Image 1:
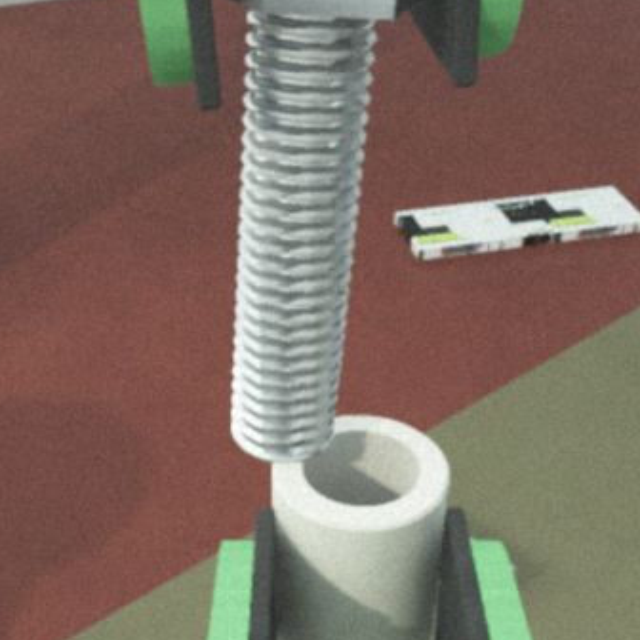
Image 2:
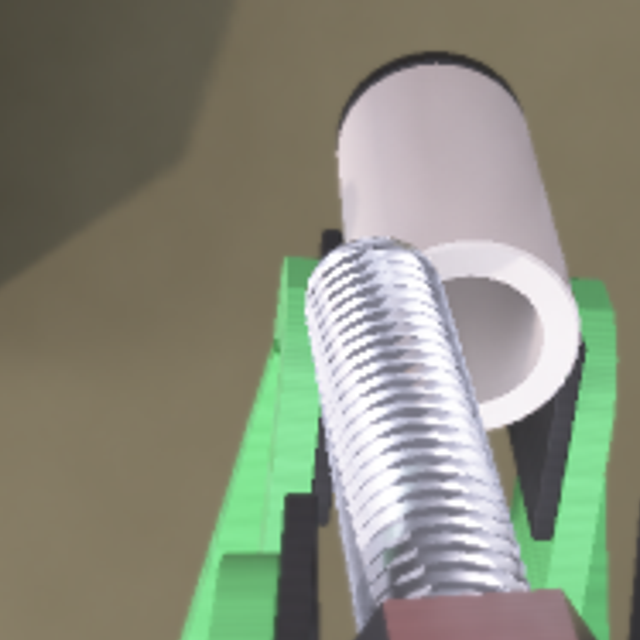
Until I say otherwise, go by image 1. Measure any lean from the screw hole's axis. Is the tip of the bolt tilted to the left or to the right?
The tip is tilted to the left.
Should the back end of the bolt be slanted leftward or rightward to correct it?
It should be slanted leftward.
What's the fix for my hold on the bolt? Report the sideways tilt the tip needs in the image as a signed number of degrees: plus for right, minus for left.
4°
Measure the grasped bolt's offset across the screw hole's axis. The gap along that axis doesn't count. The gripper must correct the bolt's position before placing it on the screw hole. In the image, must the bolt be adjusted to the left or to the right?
To the right
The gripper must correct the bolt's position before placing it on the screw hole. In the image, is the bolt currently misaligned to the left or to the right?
To the left
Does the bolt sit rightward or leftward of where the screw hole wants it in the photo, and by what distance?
Leftward, 9 mm
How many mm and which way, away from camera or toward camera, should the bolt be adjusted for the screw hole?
5 mm toward the camera.
